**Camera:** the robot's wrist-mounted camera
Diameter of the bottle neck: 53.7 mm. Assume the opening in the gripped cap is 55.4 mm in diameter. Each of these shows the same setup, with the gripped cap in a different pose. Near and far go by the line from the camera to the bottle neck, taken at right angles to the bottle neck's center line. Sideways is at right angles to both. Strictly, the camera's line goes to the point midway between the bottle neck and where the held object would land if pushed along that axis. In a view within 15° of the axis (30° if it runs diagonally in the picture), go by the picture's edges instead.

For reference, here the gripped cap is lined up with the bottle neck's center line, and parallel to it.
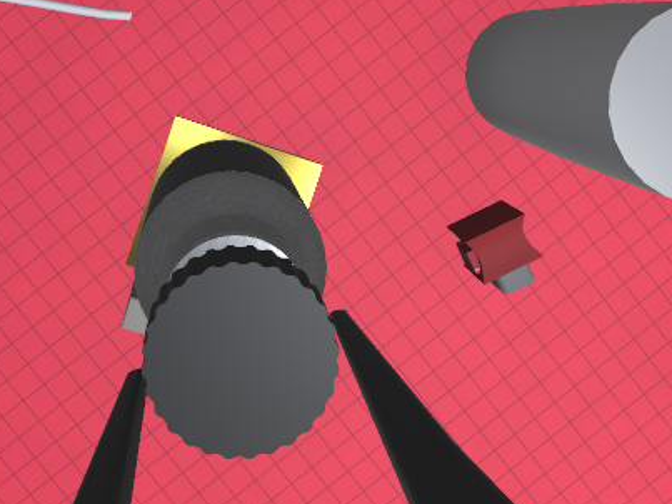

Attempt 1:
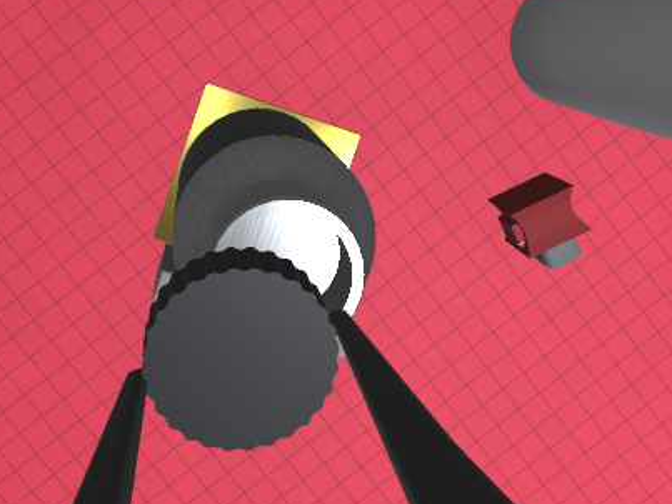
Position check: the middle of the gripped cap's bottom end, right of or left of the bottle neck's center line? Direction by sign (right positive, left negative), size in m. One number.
-0.0196
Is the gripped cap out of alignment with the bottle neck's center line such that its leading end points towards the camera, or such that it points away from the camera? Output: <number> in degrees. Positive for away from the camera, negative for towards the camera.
-4.8

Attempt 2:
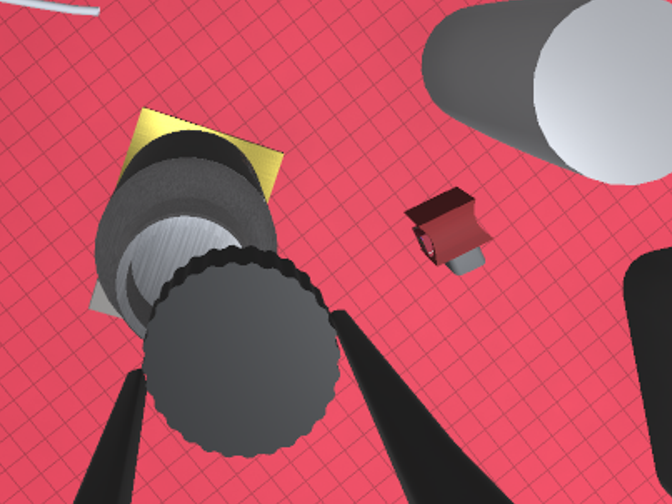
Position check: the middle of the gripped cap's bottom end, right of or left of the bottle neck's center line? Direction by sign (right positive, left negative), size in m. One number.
0.0189
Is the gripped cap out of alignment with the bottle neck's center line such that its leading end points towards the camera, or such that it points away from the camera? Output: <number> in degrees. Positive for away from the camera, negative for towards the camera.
-0.4

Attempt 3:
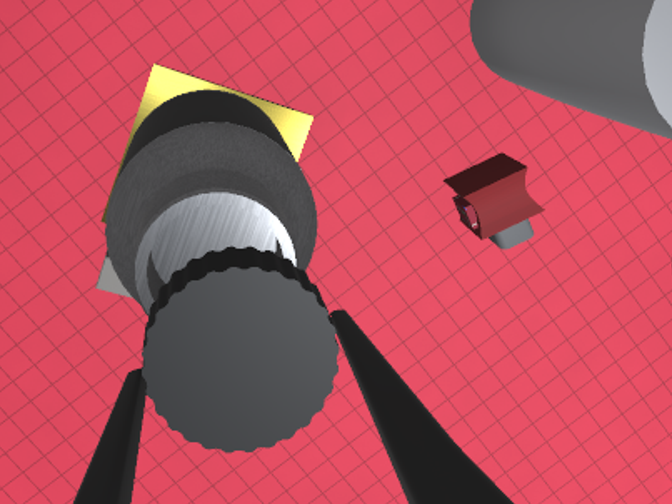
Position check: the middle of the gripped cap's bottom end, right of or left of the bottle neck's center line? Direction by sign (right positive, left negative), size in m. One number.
0.0046
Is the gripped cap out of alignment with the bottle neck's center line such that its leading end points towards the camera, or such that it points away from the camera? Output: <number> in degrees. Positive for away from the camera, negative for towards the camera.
0.0

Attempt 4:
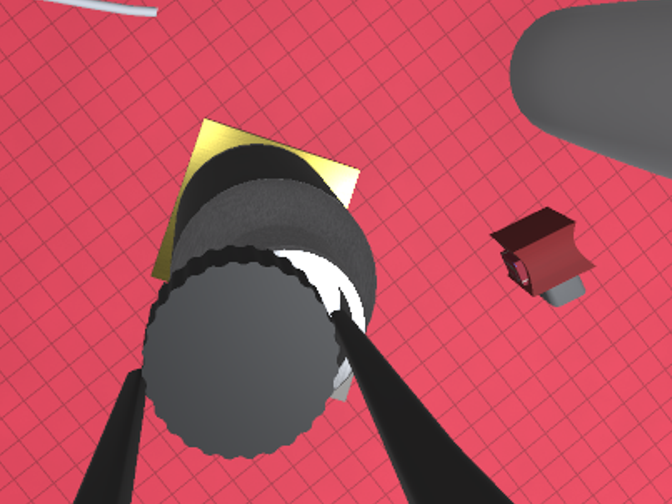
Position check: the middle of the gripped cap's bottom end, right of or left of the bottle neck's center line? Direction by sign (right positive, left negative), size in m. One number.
-0.0158
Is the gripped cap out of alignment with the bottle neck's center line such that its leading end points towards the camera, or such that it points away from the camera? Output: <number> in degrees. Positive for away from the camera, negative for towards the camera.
0.0

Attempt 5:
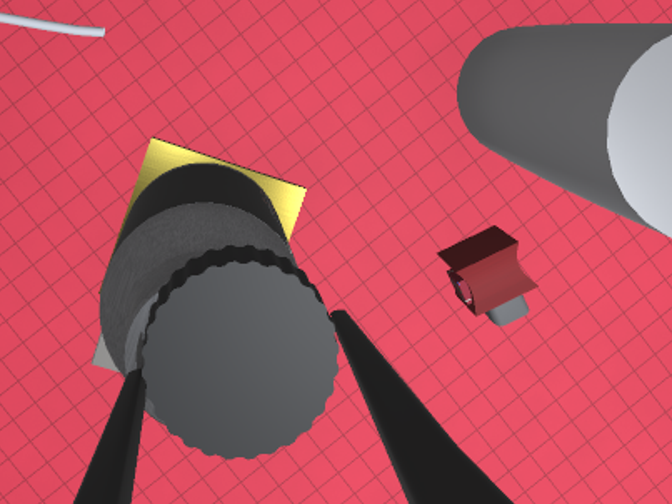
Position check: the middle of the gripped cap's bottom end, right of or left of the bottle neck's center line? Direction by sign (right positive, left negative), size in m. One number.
0.0116
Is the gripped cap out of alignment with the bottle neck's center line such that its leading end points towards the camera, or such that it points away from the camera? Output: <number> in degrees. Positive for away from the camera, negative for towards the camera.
0.5

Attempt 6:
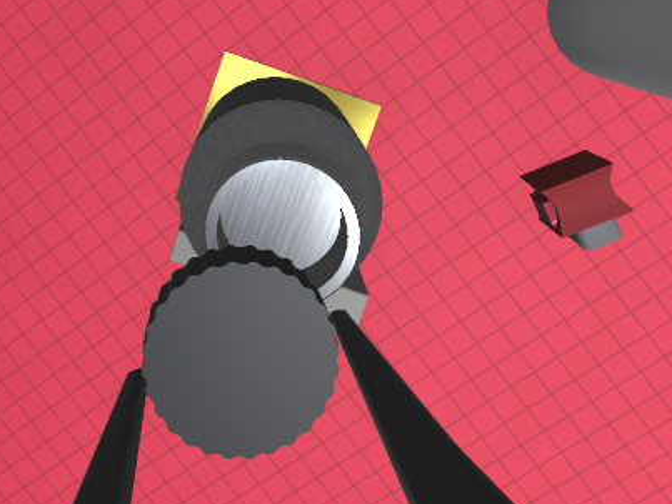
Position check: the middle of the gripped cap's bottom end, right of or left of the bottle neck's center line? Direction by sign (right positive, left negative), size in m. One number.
-0.0138
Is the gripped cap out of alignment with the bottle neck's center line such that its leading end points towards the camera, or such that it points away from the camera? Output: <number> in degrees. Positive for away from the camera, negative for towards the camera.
3.0

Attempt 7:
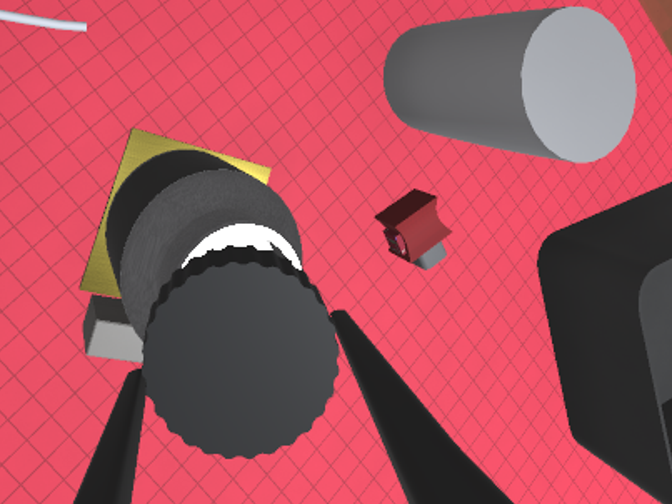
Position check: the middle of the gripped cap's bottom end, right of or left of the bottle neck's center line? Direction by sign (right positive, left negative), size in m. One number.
-0.0085
